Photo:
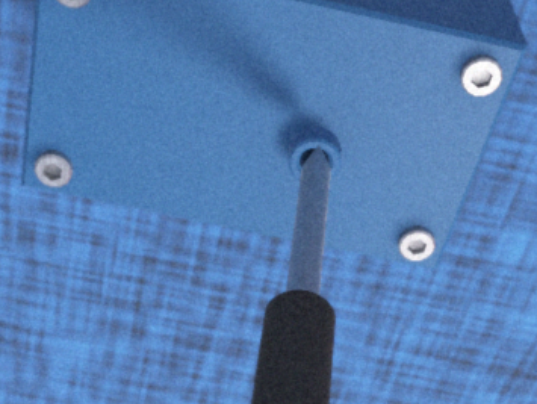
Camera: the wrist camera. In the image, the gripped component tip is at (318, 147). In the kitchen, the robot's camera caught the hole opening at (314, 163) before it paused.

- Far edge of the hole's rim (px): (314, 176)
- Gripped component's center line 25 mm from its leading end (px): (307, 244)
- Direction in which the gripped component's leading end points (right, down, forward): [0.12, -0.67, 0.73]
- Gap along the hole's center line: 1.5 mm
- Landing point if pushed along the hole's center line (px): (318, 143)
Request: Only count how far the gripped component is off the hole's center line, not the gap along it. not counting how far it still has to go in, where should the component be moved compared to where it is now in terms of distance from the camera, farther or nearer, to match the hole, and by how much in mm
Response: farther, 3.6 mm
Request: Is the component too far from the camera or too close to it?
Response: Too close to the camera, by 3.6 mm.
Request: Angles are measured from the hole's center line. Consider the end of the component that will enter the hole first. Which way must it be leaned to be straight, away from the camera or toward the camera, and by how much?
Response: Away from the camera, 3°
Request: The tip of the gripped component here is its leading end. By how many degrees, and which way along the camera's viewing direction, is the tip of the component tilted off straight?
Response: 3° toward the camera
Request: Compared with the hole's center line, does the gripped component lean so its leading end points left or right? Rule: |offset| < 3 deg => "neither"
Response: Right
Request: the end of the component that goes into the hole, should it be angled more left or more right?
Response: left
